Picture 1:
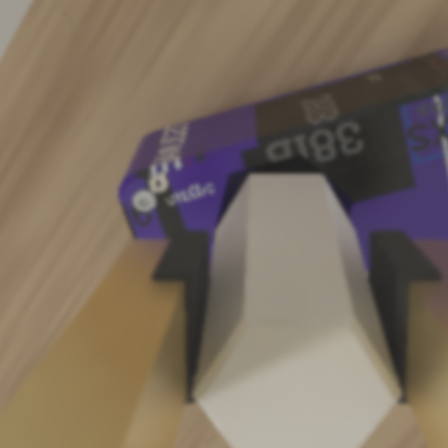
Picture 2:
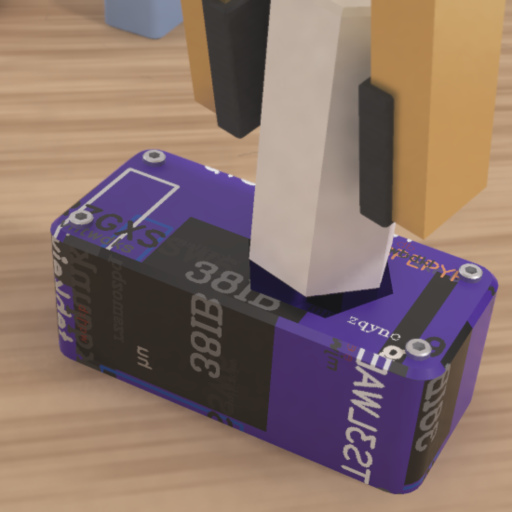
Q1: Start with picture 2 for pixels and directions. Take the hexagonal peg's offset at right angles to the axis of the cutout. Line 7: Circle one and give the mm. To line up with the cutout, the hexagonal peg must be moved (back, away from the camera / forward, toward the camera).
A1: Forward, toward the camera, 0.9 mm

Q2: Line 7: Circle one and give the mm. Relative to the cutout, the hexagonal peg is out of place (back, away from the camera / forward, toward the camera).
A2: Back, away from the camera, 0.9 mm

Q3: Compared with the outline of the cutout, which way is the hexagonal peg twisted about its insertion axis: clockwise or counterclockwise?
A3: It's twisted clockwise.

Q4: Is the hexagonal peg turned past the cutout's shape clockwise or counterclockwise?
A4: clockwise
